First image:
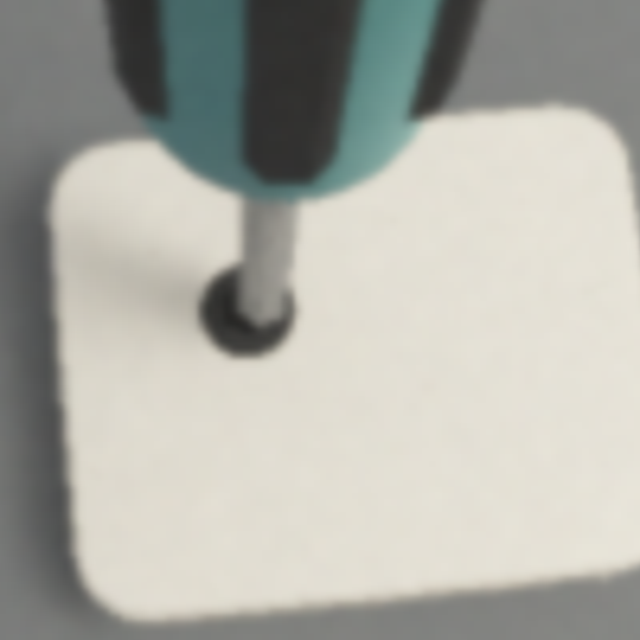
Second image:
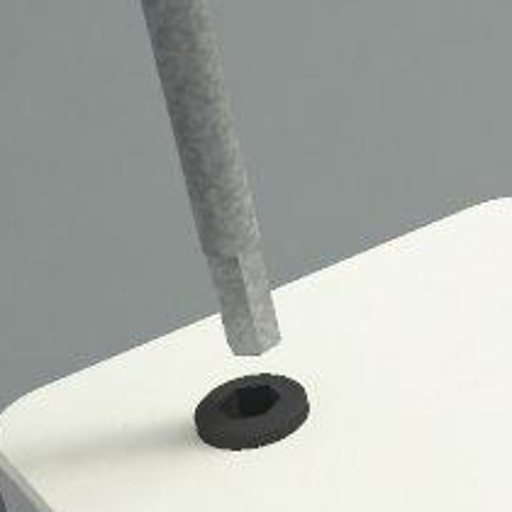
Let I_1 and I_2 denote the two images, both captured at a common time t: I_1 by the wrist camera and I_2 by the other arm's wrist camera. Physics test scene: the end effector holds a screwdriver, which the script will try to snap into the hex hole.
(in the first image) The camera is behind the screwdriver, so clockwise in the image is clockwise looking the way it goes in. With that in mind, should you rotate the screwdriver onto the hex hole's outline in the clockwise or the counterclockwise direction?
Rotate it in the counterclockwise direction.
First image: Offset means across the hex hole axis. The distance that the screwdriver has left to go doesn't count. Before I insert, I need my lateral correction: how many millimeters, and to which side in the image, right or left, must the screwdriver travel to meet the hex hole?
1.4 mm, left
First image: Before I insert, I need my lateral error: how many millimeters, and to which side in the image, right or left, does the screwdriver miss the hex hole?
1.4 mm, right
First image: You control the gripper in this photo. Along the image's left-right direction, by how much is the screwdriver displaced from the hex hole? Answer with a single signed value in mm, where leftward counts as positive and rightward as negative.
-1.4 mm
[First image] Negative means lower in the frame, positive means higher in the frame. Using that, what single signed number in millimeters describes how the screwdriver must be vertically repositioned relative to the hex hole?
+0.7 mm
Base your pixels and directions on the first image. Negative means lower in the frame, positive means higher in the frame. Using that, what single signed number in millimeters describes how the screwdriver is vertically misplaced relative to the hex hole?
-0.7 mm
